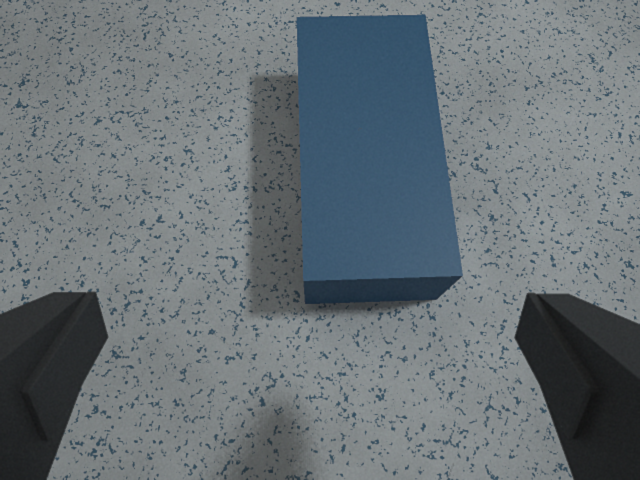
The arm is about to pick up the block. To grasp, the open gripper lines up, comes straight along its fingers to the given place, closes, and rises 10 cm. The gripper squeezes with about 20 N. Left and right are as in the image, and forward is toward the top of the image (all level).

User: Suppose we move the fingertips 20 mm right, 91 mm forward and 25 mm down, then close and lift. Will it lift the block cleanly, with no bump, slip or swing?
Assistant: No
